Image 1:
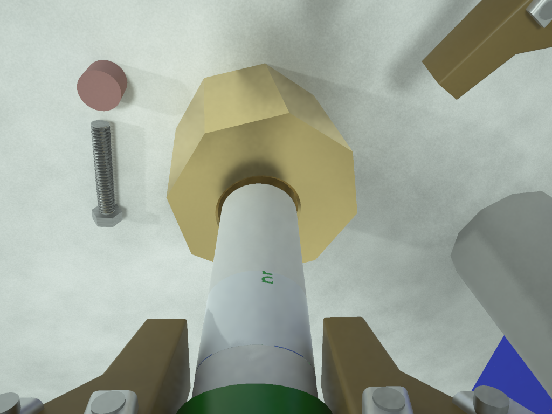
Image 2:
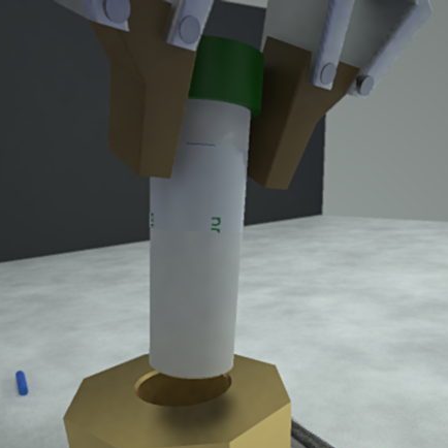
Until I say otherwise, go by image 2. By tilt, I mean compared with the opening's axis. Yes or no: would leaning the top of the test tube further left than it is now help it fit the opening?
yes
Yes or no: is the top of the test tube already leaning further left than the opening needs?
no
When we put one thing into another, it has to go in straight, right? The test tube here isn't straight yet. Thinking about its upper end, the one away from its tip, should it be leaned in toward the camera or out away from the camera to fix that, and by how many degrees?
In toward the camera, 4 degrees.
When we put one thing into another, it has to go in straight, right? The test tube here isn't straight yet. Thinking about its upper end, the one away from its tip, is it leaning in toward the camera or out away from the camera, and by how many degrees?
Out away from the camera, 4 degrees.
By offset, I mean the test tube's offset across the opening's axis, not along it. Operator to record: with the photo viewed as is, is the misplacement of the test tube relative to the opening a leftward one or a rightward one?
Rightward
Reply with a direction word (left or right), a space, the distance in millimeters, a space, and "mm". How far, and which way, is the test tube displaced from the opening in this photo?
right 3.2 mm
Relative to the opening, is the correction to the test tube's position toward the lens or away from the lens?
Away from the lens
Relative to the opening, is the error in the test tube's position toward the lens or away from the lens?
Toward the lens
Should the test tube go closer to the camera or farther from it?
Farther
